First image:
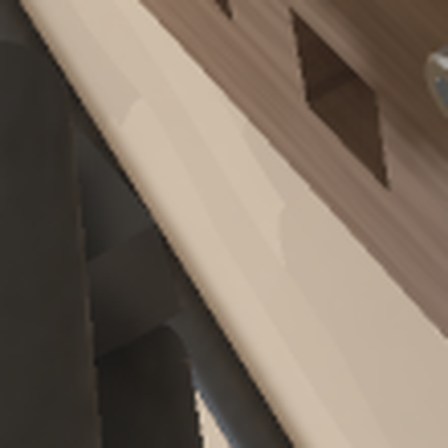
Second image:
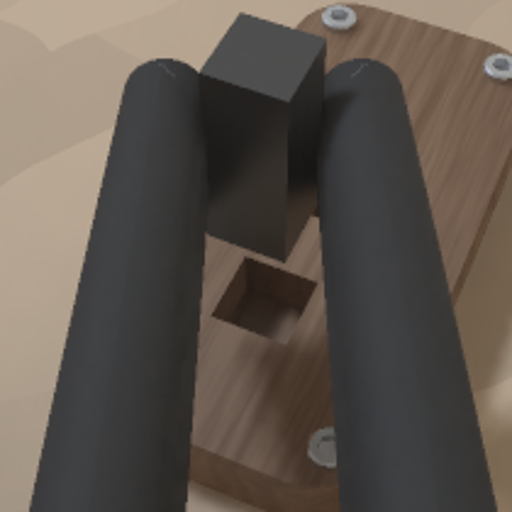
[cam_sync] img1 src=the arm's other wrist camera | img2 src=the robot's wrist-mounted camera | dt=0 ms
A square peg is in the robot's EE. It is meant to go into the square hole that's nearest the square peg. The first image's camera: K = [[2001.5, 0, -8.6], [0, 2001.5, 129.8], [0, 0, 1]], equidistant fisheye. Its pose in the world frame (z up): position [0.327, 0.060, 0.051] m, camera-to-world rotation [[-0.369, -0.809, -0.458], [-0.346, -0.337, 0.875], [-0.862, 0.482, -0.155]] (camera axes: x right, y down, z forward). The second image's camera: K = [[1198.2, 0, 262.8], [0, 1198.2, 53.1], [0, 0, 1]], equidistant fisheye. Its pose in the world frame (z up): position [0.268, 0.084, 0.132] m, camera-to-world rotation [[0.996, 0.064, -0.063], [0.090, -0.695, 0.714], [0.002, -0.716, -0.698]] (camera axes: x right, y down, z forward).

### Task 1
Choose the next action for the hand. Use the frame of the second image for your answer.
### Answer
It's lined up and straight, so slide it straight in.

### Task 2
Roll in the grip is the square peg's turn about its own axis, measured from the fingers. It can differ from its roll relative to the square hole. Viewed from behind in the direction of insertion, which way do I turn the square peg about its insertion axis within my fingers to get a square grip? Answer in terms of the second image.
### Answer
Anticlockwise

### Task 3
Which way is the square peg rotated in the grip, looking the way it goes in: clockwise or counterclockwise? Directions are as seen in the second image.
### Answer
clockwise
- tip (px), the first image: (132, 222)
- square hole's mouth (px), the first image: (339, 99)
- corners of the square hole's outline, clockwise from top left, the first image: (288, 4), (375, 92), (389, 193), (307, 105)
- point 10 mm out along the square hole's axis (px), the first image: (211, 173)
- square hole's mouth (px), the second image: (265, 299)
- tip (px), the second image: (263, 218)
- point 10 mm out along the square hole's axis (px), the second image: (265, 251)
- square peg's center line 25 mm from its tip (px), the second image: (263, 58)
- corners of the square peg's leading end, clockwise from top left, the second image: (243, 176), (318, 202), (285, 263), (207, 235)
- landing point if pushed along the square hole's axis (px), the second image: (263, 298)
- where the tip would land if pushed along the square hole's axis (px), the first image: (340, 101)

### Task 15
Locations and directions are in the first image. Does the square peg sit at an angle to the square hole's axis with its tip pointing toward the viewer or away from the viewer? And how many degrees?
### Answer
toward, 0.1°

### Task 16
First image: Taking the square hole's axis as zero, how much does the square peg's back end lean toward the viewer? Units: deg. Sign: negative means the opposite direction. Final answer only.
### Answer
-0.1
